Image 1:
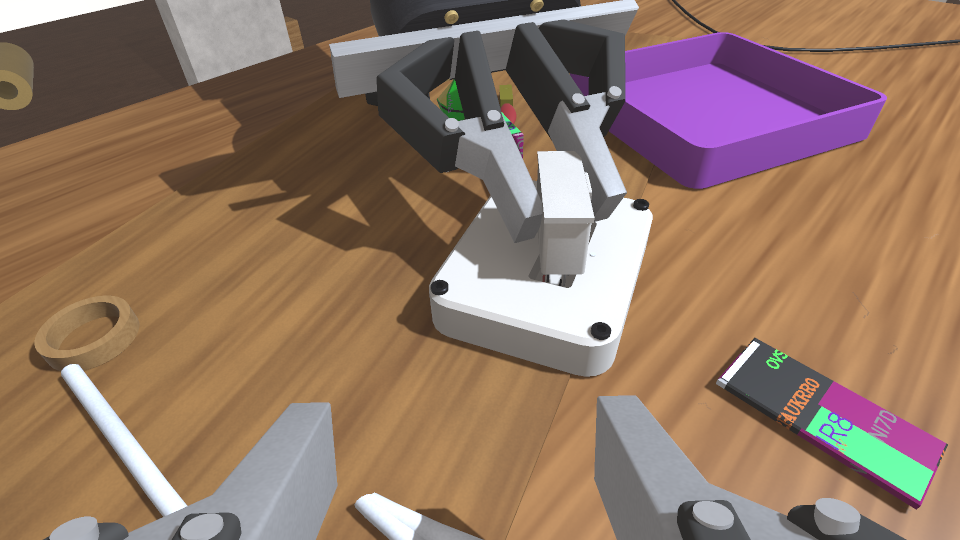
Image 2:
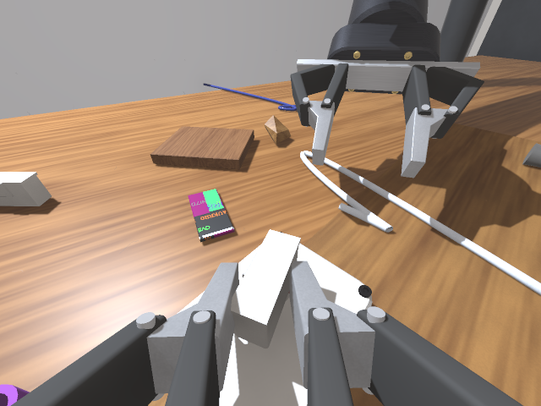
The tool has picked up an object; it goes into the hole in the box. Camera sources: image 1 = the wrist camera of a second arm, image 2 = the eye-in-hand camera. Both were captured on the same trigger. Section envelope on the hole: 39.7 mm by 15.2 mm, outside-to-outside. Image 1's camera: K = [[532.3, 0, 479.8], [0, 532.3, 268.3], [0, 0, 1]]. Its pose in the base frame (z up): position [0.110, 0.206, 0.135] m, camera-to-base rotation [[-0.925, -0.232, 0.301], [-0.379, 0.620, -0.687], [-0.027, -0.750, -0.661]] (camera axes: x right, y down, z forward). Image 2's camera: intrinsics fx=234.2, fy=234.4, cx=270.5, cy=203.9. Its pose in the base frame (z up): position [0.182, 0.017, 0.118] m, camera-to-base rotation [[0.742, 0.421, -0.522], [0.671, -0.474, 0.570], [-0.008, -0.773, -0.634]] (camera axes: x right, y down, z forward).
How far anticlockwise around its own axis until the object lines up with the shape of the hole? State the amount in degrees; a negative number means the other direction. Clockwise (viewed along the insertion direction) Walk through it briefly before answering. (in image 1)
Across its bottom, its midline runs from [538, 238] to [578, 238]
Matched to the hole, that would run from [539, 234] to [578, 243]
So it's rolled about 21° anticlockwise
=> -21
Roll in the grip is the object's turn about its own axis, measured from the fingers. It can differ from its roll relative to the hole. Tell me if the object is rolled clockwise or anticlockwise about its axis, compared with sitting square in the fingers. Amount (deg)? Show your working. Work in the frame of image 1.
Across its bottom, its midline runs from [538, 238] to [578, 238]
Square in the fingers, that would run from [540, 243] to [576, 233]
So it's rolled about 23° clockwise
=> Clockwise, 23 deg
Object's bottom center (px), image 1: [558, 238]
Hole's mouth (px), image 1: [564, 248]
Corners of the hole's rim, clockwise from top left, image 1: [559, 214], [597, 222], [570, 288], [527, 278]
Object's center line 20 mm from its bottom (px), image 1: [562, 191]
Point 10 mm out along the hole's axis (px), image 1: [566, 226]
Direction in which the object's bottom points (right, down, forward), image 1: [0.03, 0.75, 0.66]
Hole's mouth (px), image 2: [265, 300]
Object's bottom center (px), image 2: [269, 299]
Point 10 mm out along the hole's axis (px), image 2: [264, 288]
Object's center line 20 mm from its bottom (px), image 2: [268, 274]
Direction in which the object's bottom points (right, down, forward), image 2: [0.01, 0.77, 0.63]
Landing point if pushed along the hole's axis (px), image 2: [269, 303]
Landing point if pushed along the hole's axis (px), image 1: [557, 246]
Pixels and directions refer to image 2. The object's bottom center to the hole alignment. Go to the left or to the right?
Left
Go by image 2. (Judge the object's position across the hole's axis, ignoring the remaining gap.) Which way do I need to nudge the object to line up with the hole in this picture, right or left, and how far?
Left, 1.7 mm
